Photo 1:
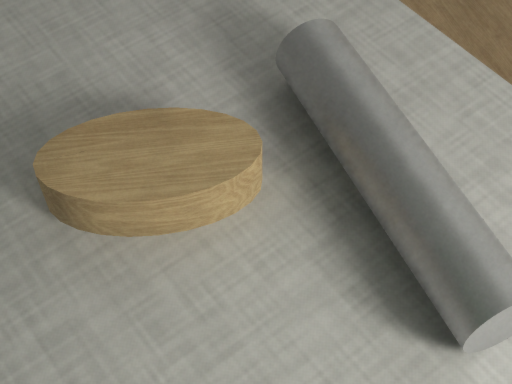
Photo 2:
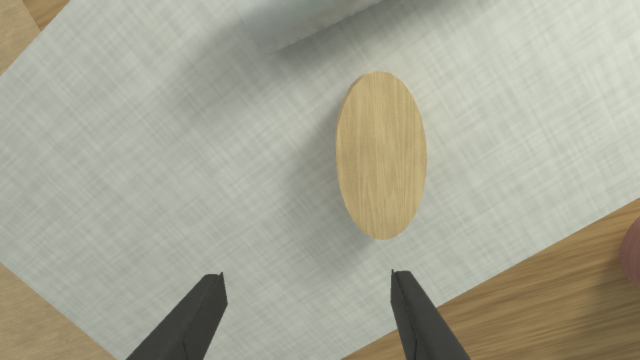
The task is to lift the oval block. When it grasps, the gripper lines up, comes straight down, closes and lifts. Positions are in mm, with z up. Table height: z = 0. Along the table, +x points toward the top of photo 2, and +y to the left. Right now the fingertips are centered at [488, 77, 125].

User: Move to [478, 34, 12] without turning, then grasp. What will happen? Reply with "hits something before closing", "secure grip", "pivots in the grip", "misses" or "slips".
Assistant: secure grip

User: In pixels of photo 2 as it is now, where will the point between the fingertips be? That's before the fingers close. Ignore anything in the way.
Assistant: [375, 199]

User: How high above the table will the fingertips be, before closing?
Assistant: 12 mm

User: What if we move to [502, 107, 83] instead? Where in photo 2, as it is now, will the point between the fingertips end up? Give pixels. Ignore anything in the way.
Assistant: [250, 206]
